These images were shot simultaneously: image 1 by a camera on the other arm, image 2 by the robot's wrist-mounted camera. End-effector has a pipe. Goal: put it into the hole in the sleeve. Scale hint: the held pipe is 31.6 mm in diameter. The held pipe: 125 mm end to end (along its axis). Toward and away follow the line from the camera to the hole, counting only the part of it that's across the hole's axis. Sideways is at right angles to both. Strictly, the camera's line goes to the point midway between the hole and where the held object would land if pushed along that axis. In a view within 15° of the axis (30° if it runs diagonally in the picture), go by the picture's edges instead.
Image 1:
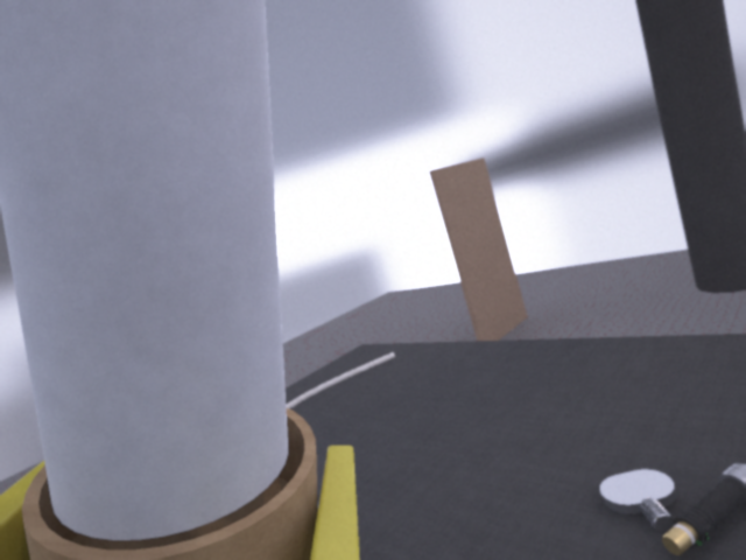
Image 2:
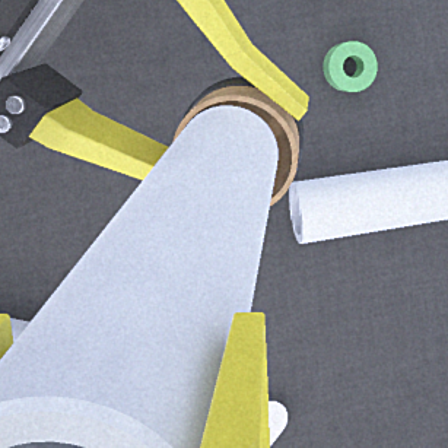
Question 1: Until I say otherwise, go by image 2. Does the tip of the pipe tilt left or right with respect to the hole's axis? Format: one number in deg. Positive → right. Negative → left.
-1
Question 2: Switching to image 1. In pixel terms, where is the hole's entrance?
(184, 456)
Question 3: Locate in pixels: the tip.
(180, 459)
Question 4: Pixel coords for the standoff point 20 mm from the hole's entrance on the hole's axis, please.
(172, 332)
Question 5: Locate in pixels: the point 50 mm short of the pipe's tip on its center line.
(142, 103)
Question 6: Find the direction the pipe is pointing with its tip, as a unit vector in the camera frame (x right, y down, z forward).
[0.01, 0.98, 0.21]
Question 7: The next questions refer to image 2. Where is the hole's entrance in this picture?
(234, 156)
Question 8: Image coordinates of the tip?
(228, 154)
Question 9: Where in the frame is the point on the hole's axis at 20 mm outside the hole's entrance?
(224, 179)
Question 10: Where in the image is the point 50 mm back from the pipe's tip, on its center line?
(197, 222)
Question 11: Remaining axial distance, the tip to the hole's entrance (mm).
0.8 mm
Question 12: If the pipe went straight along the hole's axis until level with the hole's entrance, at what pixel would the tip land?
(228, 153)
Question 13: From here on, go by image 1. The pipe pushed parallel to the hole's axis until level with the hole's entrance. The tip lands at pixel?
(180, 464)
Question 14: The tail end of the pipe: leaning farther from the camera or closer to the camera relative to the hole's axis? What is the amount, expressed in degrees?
Farther, 1 degree
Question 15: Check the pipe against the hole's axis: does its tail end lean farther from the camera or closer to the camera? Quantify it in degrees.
Farther, 1 degree
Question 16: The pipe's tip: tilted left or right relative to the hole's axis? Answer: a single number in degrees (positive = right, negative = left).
0
